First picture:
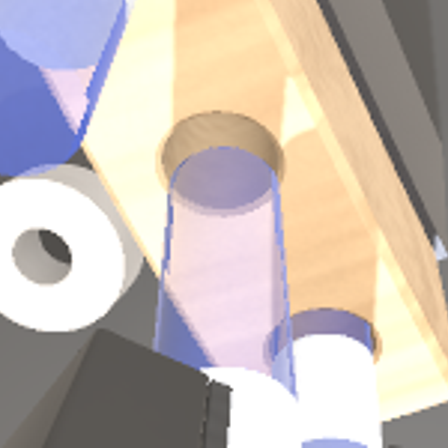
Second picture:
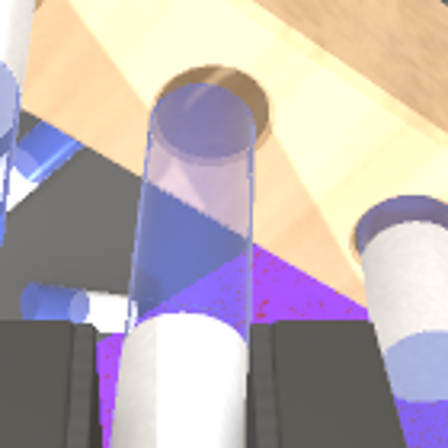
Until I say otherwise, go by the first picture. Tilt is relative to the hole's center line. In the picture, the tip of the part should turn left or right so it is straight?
right
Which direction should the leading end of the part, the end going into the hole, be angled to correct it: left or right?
right
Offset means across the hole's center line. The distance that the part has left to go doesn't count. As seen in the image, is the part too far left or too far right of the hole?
Too far right
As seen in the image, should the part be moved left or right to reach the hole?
Left
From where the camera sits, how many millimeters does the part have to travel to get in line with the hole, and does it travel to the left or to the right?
0.7 mm, to the left
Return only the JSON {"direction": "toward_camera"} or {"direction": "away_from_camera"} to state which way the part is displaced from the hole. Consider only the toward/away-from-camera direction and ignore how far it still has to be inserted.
{"direction": "away_from_camera"}
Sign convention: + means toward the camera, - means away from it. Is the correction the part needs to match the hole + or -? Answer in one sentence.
The correction is +.
